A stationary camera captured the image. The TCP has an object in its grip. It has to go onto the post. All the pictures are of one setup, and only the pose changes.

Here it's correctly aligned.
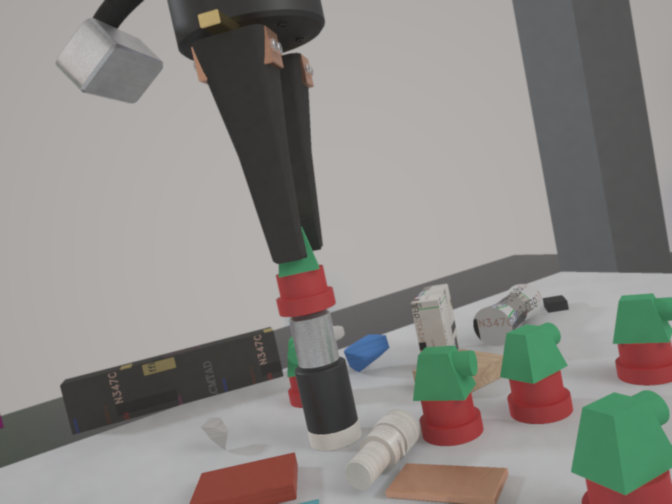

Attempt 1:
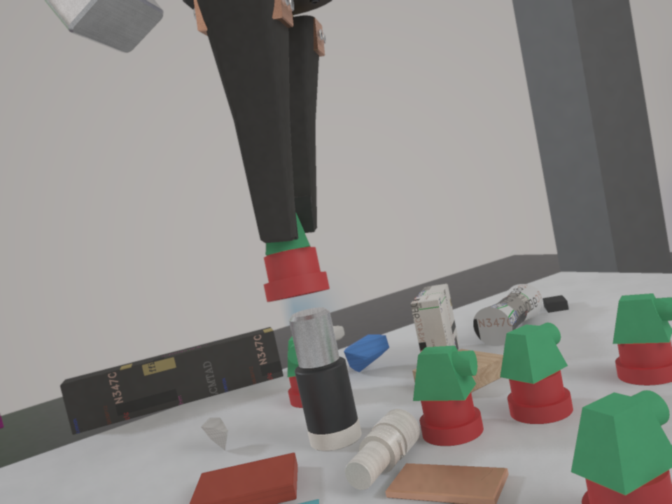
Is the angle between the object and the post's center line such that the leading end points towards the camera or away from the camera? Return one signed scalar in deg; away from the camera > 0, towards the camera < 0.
-10
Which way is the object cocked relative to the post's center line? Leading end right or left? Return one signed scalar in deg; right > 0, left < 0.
-1
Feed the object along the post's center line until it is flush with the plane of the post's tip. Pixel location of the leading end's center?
[304, 324]
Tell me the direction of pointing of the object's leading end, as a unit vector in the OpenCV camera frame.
[0.21, 0.97, -0.08]

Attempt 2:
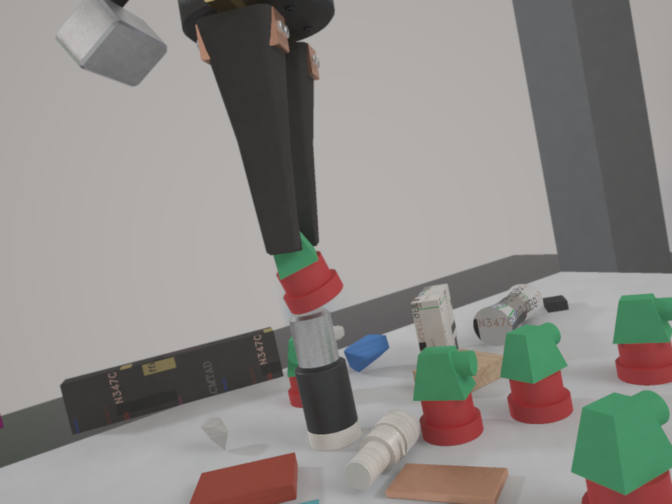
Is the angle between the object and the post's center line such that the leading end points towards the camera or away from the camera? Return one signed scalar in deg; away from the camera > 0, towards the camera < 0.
9
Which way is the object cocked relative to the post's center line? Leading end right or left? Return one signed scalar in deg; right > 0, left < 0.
16
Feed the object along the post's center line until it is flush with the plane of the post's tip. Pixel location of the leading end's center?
[320, 311]
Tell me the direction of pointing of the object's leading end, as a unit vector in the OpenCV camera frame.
[0.45, 0.86, 0.24]

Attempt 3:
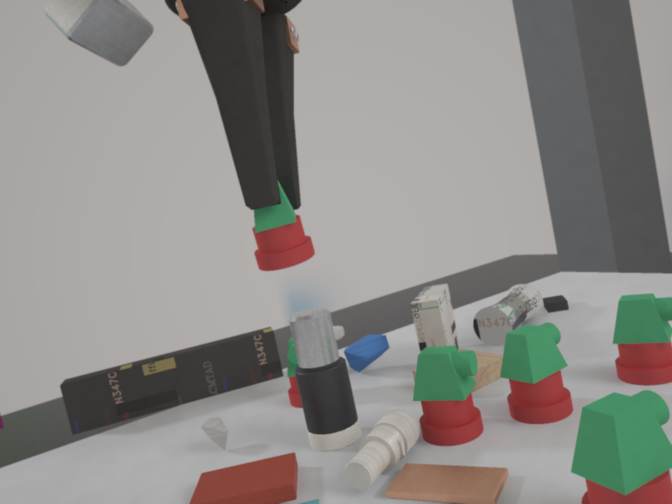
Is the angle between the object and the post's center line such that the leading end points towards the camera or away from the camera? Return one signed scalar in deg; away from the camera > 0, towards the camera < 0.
9
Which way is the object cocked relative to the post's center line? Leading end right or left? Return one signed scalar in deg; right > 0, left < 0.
3
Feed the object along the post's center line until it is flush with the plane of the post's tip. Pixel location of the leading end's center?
[298, 314]
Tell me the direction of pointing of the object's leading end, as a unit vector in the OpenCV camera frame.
[0.25, 0.94, 0.25]

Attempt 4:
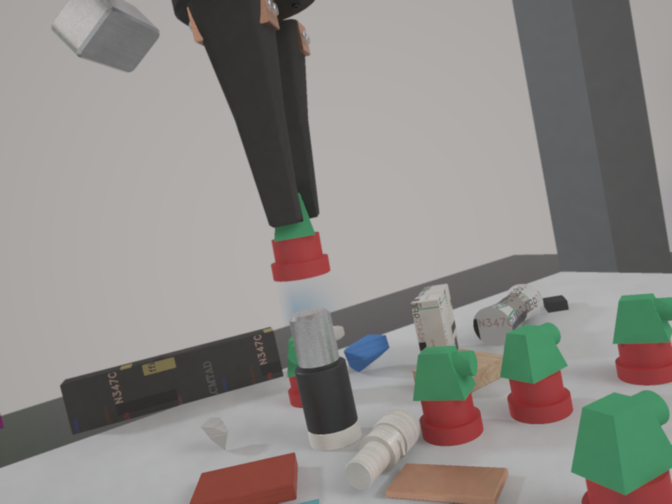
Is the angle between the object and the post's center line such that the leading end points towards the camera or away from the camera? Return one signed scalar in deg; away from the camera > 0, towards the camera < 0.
1
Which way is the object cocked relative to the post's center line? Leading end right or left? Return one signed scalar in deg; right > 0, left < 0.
-2
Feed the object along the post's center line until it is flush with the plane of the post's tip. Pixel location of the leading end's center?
[309, 311]
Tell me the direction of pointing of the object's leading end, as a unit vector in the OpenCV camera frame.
[0.17, 0.98, 0.11]

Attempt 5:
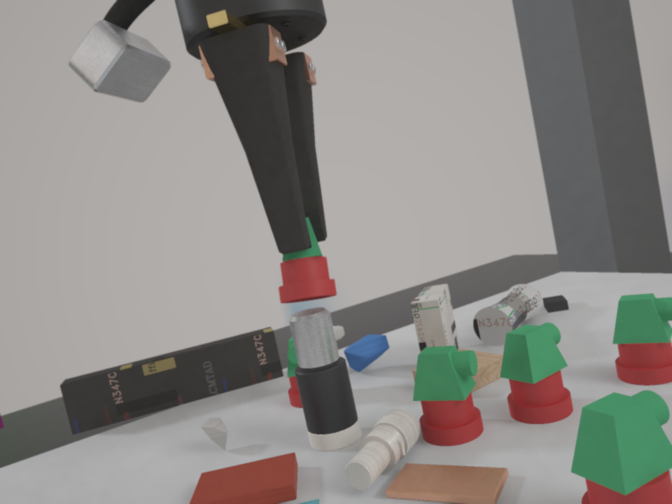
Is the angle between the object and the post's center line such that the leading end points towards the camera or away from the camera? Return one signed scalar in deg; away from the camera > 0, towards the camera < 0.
-12
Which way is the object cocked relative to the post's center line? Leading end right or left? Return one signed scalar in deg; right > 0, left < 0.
-4
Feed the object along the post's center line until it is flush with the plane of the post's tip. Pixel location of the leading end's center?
[311, 309]
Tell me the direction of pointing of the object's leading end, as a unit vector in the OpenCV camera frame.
[0.14, 0.98, -0.14]

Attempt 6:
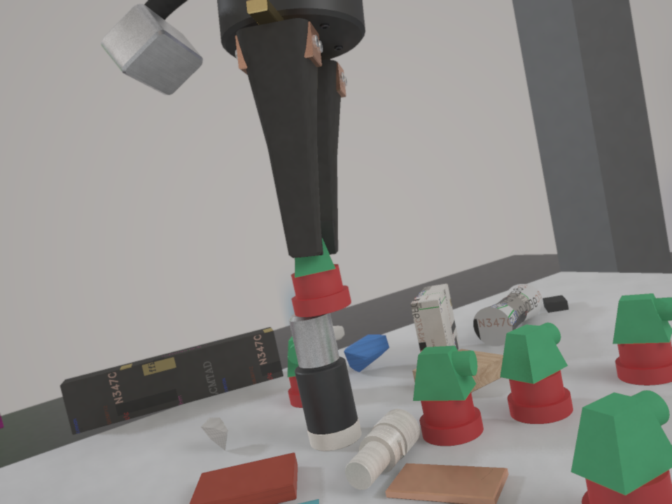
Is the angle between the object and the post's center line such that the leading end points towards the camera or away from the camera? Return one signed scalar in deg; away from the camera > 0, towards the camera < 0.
1
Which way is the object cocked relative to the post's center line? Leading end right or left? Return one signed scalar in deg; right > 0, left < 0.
0
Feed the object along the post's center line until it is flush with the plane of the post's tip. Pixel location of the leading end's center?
[323, 309]
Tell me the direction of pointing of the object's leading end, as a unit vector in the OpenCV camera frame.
[0.21, 0.97, 0.11]
